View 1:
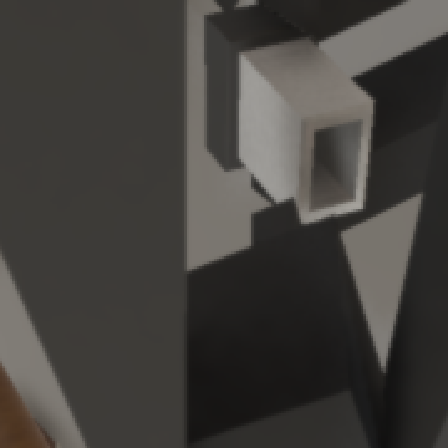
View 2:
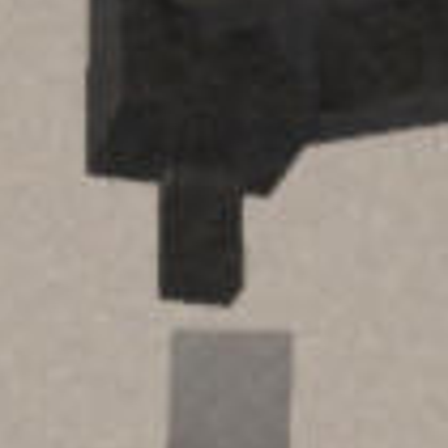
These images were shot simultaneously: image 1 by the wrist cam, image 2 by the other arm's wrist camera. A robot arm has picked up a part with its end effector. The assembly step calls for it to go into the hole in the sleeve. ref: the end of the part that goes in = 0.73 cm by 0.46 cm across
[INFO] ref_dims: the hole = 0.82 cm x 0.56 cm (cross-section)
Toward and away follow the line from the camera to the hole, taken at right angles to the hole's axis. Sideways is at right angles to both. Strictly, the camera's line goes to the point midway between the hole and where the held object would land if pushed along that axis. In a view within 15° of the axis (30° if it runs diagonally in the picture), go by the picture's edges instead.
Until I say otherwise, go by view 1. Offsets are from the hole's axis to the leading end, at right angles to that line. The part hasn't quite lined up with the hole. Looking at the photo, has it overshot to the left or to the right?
It has overshot to the left.
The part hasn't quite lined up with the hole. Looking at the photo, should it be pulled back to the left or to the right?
It should be pulled back to the right.
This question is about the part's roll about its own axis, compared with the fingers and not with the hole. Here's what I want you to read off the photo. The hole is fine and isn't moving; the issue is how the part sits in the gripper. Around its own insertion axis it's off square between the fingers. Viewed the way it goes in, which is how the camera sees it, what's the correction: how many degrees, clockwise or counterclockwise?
22 degrees clockwise
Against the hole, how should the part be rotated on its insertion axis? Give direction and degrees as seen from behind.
Clockwise 22°
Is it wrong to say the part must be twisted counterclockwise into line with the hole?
Yes
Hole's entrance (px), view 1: [335, 166]
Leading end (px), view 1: [282, 234]
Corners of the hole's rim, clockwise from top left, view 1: [314, 130], [363, 119], [355, 200], [308, 212]
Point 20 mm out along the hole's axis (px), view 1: [422, 260]
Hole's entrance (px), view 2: [234, 329]
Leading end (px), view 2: [201, 295]
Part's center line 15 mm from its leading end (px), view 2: [199, 159]
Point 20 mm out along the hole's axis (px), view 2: [241, 112]
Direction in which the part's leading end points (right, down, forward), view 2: [0.01, 0.92, -0.39]
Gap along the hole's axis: 3.4 mm
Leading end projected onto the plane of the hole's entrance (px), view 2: [200, 330]
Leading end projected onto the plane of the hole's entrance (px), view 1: [270, 219]
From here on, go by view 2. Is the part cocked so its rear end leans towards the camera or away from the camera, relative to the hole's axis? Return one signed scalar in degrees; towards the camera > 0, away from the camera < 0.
-22
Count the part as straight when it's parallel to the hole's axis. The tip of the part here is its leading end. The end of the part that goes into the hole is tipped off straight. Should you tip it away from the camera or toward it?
away
